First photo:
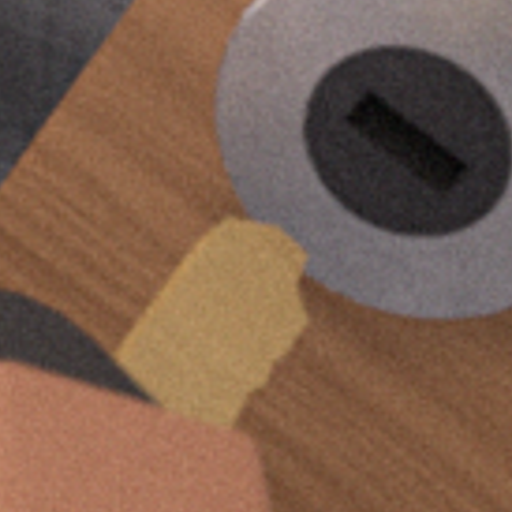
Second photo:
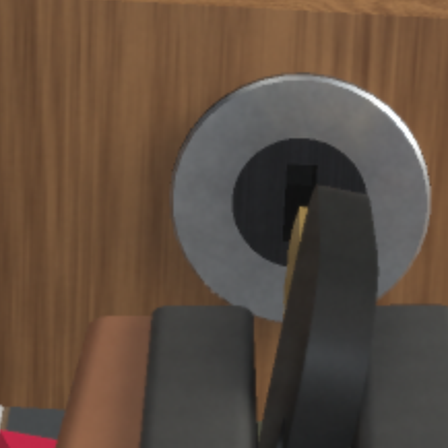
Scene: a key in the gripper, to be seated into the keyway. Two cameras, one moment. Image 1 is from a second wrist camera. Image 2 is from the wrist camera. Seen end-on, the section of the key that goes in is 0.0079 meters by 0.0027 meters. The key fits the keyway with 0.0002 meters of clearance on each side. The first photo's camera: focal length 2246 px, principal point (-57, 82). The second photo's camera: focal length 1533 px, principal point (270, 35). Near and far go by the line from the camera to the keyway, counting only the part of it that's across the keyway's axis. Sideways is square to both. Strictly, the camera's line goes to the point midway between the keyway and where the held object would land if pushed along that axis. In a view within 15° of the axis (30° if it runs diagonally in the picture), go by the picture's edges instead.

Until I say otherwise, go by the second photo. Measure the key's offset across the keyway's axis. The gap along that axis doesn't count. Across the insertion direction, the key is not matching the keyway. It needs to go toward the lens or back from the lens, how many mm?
Back from the lens, 2.8 mm.
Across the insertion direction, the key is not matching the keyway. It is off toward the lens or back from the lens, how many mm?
Toward the lens, 2.8 mm.
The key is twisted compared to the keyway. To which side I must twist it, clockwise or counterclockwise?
Counterclockwise
